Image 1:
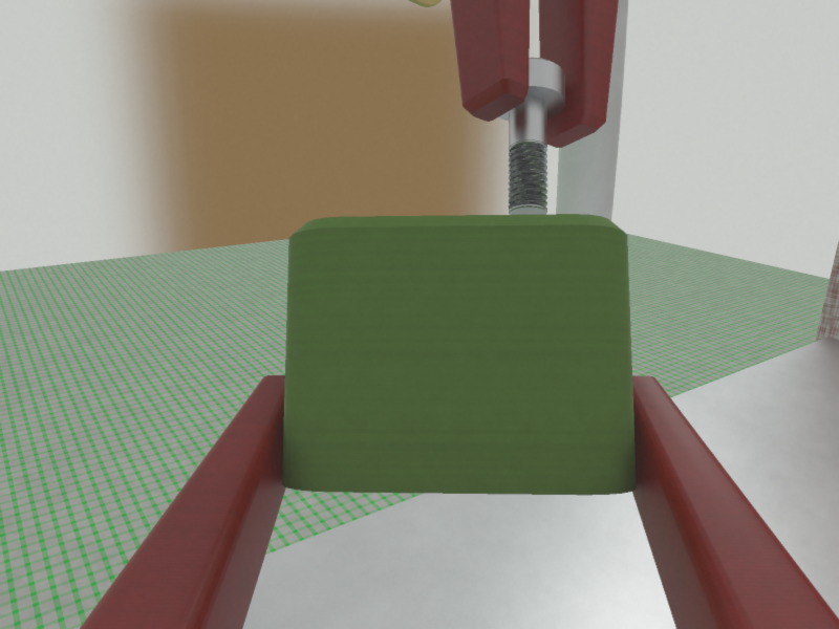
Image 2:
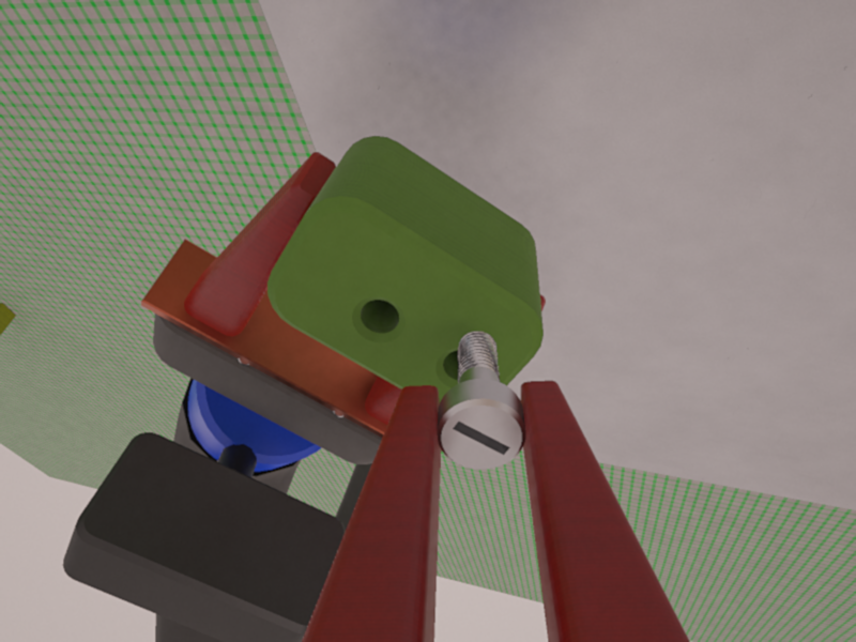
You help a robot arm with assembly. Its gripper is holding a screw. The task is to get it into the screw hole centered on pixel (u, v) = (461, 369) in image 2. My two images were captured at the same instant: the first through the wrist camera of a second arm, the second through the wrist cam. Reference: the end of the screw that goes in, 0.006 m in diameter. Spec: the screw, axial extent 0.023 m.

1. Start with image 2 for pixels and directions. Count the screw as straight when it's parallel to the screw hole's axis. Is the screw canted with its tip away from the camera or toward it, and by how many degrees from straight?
Tip away from the camera, 3°
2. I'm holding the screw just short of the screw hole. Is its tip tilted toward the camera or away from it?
Away from the camera.
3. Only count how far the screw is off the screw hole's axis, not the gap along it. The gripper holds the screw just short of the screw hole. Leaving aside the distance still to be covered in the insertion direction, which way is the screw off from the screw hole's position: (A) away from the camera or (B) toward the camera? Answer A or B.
B
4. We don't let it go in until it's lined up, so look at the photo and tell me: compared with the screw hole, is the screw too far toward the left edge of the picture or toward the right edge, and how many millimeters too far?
Toward the right edge, 2.2 mm
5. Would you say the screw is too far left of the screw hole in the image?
No
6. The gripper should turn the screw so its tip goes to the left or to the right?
So the tip goes to the right.
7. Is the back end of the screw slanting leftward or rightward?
It slants rightward.
